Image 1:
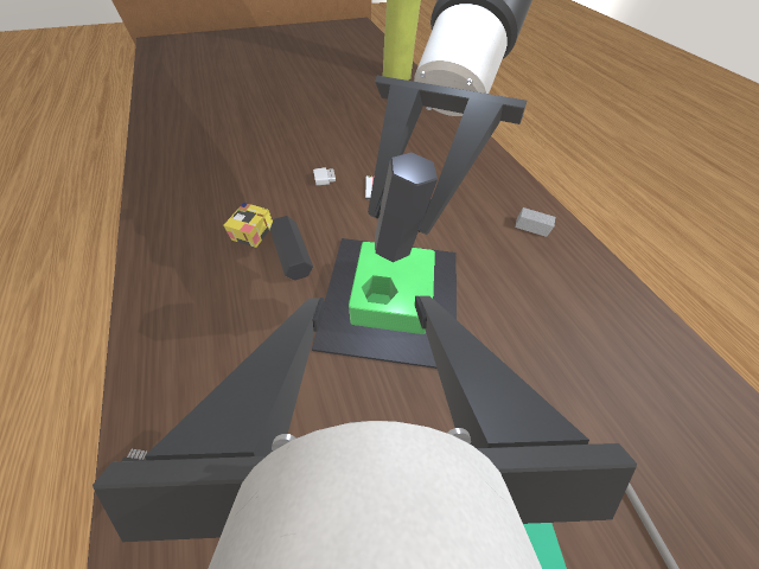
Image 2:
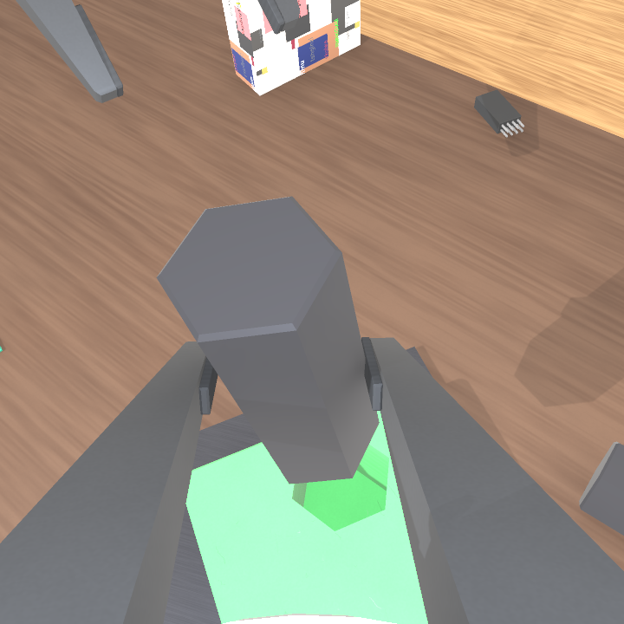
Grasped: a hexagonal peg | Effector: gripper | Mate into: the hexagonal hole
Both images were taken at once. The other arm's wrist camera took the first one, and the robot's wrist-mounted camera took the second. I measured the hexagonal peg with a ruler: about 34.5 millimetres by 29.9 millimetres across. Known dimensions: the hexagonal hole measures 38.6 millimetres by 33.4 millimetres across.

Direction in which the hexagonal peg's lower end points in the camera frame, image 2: [0.17, 0.52, 0.84]
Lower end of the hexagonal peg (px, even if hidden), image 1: (391,247)
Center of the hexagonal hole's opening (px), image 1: (379,289)

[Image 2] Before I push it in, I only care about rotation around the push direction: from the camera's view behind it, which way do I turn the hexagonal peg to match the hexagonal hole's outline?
Counterclockwise

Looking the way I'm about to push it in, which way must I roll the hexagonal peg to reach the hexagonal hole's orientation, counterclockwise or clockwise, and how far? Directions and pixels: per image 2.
Counterclockwise, 20°.
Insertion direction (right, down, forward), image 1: [-0.04, 0.55, 0.83]
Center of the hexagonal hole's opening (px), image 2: (341,478)
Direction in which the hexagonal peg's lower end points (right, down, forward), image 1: [-0.15, 0.53, 0.83]
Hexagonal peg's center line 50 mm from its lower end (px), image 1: (403,203)

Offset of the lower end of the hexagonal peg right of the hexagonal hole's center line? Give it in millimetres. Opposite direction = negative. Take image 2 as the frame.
-5

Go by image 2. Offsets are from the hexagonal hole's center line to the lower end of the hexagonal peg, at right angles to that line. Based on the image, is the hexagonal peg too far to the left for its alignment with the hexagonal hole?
Yes

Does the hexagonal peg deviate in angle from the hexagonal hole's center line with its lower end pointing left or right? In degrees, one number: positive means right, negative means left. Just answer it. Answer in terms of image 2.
6
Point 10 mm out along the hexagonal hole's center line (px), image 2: (340,467)
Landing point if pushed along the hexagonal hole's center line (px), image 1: (387,285)
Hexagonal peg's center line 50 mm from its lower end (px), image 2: (282,345)

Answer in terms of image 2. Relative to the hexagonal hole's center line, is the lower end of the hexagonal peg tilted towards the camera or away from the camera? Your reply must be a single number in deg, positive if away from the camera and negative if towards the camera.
2

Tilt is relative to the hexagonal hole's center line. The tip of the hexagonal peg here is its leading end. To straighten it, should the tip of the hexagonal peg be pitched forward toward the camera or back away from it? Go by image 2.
The tip should be pitched forward toward the camera.
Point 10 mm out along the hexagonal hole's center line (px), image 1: (380,284)

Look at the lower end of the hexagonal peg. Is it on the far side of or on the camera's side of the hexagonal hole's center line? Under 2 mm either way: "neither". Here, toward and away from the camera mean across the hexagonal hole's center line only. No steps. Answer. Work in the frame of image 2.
Camera's side
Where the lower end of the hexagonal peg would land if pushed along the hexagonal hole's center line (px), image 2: (329,501)
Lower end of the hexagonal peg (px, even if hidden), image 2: (318,430)

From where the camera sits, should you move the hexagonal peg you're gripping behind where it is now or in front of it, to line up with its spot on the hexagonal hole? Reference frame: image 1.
In front

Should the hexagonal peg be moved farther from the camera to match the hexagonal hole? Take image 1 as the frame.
No
